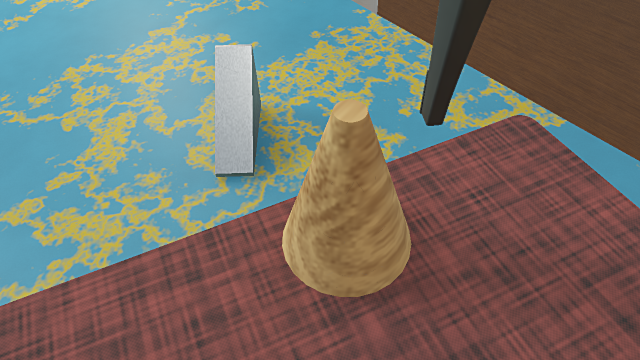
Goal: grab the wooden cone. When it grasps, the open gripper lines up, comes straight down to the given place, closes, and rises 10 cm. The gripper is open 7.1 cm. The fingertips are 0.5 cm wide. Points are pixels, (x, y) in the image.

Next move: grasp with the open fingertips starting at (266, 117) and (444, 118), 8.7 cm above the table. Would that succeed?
Yes.
